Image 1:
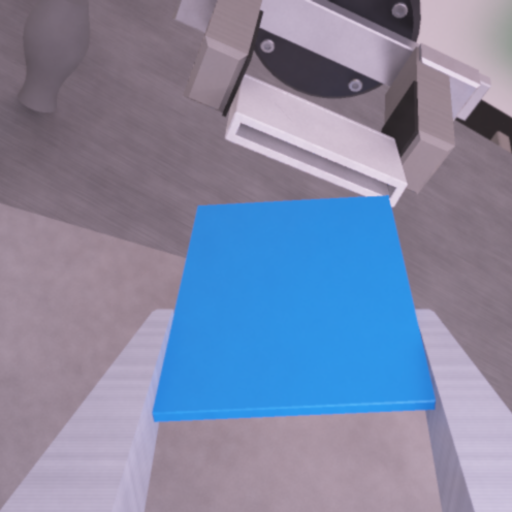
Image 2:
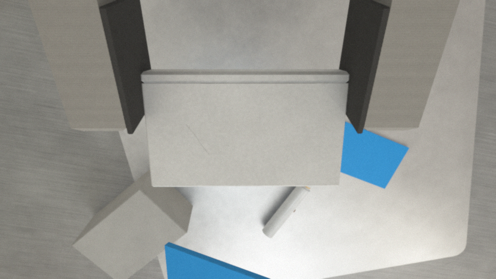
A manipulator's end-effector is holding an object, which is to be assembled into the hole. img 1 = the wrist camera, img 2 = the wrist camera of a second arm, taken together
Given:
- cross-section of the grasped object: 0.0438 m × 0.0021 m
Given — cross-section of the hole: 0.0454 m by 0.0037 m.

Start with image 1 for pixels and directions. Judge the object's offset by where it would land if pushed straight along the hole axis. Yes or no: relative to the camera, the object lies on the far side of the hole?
No
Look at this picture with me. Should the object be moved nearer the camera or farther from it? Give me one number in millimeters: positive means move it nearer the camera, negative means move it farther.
-3.1 mm
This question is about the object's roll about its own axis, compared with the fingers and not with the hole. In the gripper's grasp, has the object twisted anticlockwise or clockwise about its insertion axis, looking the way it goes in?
Anticlockwise
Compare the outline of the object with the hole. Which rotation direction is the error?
Counterclockwise
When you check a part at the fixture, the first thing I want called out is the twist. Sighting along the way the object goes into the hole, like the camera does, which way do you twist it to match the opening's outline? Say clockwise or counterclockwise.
clockwise
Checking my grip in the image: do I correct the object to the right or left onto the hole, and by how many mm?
Right, 6.4 mm
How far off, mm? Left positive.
6.4 mm
